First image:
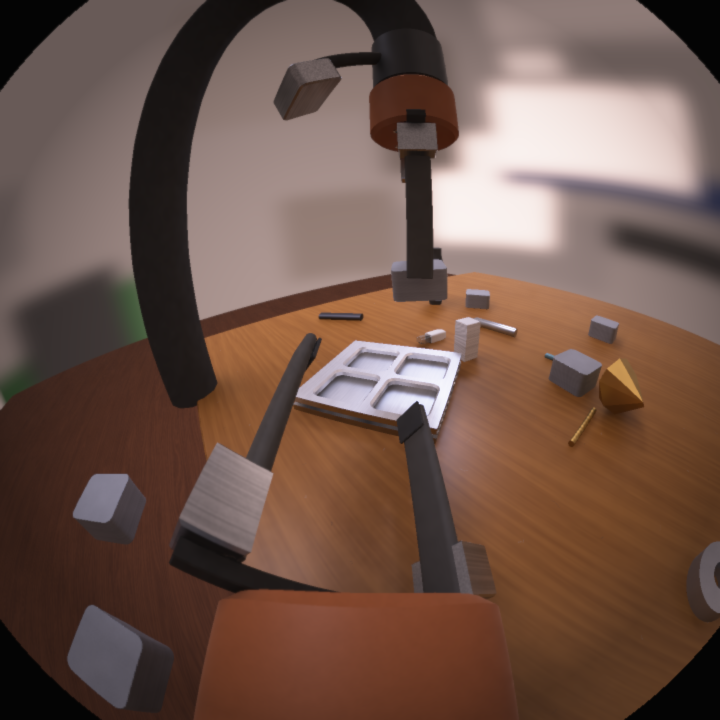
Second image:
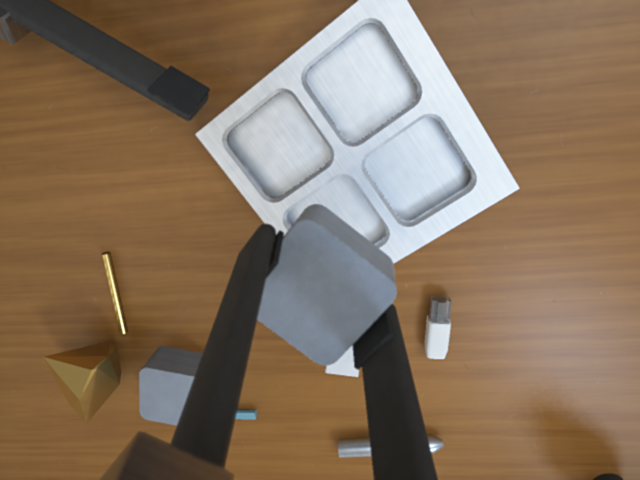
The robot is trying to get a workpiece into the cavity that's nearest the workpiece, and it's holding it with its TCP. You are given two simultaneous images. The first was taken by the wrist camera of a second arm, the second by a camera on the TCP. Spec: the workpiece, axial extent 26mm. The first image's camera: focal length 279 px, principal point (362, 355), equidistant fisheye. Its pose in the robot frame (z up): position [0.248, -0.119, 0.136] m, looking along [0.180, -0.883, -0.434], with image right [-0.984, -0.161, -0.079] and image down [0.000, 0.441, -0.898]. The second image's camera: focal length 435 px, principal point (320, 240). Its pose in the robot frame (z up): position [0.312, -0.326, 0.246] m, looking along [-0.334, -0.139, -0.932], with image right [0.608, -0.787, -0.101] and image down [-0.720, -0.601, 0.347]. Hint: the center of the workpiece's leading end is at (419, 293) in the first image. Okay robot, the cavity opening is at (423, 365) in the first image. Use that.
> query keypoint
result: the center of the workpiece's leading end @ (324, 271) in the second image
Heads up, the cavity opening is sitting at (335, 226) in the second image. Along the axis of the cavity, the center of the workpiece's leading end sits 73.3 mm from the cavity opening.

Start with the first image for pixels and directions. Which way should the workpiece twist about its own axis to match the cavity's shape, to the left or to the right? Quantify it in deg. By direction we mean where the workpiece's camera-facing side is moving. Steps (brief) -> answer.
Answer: Across its leading end, its midline runs from (394, 294) to (445, 292)
Matched to the cavity, that would run from (395, 292) to (445, 294)
So it's rolled about 17° to the right
=> Left, 17°
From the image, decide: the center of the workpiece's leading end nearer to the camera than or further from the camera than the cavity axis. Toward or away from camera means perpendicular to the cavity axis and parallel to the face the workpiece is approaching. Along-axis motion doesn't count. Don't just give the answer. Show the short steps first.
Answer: The first image: leading end at (419, 293), cavity at (423, 365)
The second image: leading end at (324, 271), cavity at (335, 226)
Let g be the gap along the axis, d the offset away from the first image's camera, and s the offset to the right in the first image
s ≈ -3.7 mm
In the first image it looks 63.1 mm out along the axis: 0.88 g + 0.47 d = 63.1
In the second image it looks -1.0 mm across the axis (right is positive): 0.87 d - 0.49 s = -1.0
Solving: g = 73.4 mm, d = -3.2 mm
=> Nearer
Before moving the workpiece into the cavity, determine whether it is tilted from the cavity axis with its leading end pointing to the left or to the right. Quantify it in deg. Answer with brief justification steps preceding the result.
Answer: Leading end at (419, 293)
10 mm back along its center line: (419, 282)
If it were straight, that would be at (419, 282)
The difference has a component of 0.3 px to the left
At about 1.14 px/mm, that's 0.3 / 1.14 = 0.3 mm
Its tail end leans asin(0.3 / 10) = 2° that way, so its leading end points to the right
=> Right, 2°
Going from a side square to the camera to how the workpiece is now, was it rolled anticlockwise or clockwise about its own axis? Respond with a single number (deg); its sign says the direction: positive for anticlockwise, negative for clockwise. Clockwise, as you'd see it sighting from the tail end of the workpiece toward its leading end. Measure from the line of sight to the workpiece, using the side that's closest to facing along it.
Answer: 2
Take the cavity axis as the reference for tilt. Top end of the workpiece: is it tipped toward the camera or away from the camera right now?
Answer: toward
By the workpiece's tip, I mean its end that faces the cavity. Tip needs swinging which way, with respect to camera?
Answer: Toward the camera.
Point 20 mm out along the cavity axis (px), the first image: (423, 346)
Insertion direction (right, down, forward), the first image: [0.08, 0.90, 0.43]
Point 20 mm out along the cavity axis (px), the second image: (333, 238)
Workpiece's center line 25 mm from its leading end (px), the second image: (316, 295)
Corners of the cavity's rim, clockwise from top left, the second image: (281, 217), (345, 172), (391, 237), (326, 276)
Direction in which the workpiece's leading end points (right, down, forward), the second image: [0.12, -0.29, 0.95]
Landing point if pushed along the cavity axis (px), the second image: (335, 219)
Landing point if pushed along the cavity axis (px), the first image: (419, 366)
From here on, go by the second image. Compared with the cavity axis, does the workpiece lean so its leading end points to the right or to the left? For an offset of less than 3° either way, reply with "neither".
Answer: neither
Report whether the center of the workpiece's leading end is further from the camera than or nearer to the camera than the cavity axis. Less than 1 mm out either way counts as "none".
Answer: Nearer
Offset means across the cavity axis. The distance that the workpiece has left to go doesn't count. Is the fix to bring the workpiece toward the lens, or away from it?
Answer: Away from the lens, 4.8 mm.
